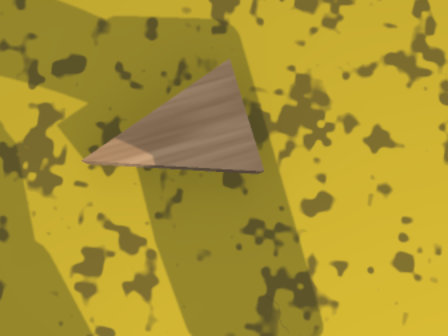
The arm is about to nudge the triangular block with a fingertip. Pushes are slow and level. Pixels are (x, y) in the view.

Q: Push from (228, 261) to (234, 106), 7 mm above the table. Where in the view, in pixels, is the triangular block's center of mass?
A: (191, 132)

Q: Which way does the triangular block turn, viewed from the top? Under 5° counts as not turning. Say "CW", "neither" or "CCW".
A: CCW
